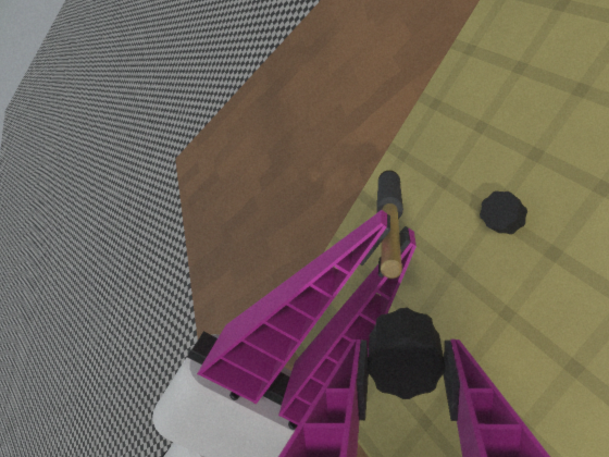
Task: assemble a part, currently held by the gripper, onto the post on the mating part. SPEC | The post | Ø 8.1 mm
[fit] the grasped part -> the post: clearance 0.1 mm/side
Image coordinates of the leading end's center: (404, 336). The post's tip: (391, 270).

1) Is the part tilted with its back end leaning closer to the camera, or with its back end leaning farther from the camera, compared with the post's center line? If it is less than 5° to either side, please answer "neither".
neither

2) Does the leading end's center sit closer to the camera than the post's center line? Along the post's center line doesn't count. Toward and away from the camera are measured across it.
no

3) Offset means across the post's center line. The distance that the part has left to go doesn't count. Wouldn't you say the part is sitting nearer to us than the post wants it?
No
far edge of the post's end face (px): (391, 277)
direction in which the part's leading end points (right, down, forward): [0.04, -0.39, 0.92]
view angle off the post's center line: 29°
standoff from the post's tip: 4 mm
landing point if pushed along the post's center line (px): (403, 330)
